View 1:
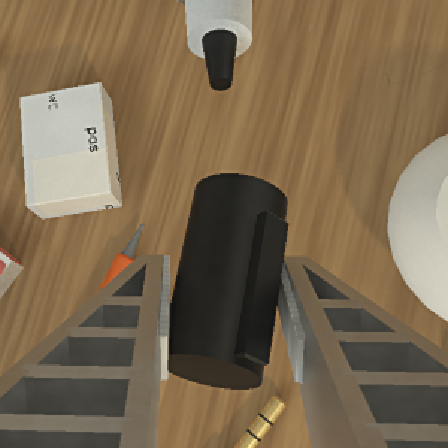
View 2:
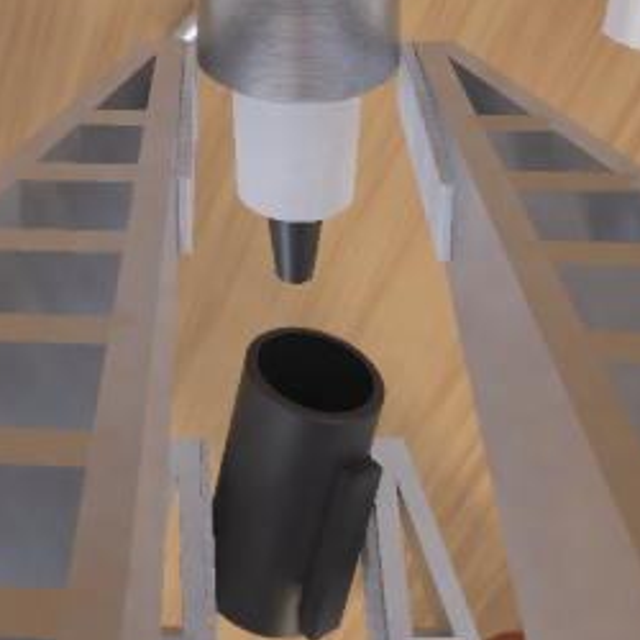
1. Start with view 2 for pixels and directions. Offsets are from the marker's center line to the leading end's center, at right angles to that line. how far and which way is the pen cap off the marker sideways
2.6 mm right
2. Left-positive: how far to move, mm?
2.6 mm
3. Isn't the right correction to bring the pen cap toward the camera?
Yes
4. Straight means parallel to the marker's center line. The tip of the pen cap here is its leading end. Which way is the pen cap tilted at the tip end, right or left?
Right
